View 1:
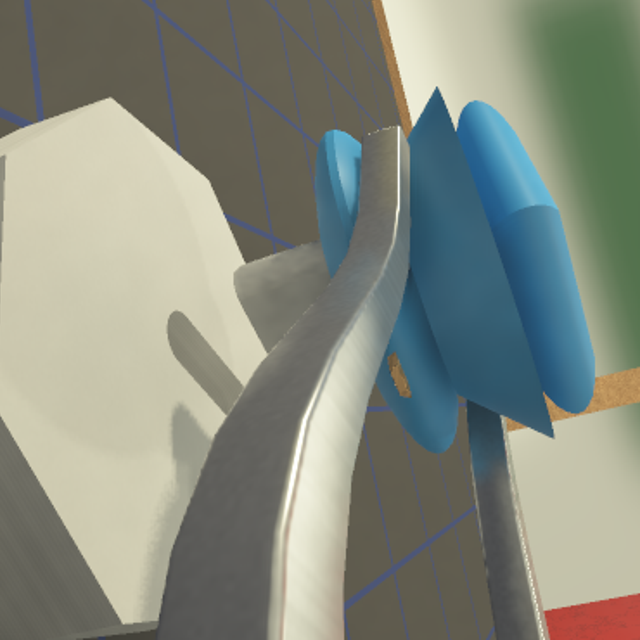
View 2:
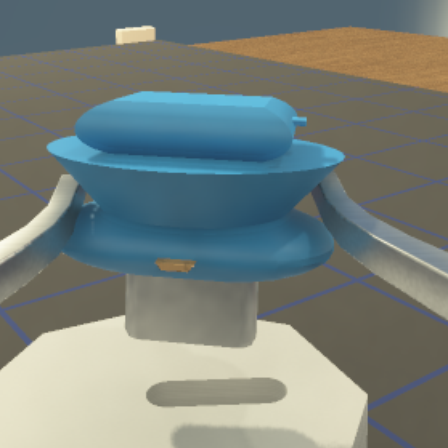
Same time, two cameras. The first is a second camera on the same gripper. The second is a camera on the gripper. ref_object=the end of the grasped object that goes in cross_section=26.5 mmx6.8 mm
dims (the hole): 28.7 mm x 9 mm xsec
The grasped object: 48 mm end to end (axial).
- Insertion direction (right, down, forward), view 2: [0.02, 0.98, 0.19]

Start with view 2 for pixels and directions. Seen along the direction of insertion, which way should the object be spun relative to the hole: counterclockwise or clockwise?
It should be spun counterclockwise.

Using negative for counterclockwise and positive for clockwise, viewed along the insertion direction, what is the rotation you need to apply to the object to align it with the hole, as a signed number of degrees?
-10°
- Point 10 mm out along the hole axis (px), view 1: (266, 358)
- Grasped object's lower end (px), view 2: (189, 337)

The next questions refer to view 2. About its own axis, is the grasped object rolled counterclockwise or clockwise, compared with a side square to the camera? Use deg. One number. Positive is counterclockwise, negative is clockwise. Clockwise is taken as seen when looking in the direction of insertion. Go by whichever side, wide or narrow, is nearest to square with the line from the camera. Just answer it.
-9
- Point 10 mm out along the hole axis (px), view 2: (215, 346)

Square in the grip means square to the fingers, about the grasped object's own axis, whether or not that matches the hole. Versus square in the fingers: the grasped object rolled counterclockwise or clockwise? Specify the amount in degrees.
Clockwise, 9 deg
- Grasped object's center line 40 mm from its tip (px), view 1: (504, 257)
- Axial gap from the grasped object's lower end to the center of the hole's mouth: 12.1 mm
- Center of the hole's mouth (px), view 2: (216, 391)
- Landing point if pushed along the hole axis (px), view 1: (197, 353)
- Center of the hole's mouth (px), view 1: (212, 373)

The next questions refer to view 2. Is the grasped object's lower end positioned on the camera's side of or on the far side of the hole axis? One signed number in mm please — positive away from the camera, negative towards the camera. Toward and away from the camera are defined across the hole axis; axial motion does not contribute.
0.3

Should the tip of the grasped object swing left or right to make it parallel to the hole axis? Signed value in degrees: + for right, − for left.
3

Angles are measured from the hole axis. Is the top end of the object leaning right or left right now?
Right
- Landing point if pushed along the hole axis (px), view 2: (191, 391)
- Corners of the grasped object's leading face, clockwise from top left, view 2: (133, 325), (253, 336), (250, 349), (125, 338)

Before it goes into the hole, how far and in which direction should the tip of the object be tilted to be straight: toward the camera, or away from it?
7° away from the camera

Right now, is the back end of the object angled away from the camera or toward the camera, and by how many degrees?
Away from the camera, 7 degrees
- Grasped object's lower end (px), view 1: (264, 335)
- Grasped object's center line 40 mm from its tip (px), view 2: (196, 139)

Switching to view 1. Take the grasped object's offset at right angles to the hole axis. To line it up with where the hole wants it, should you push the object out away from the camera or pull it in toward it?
Push out
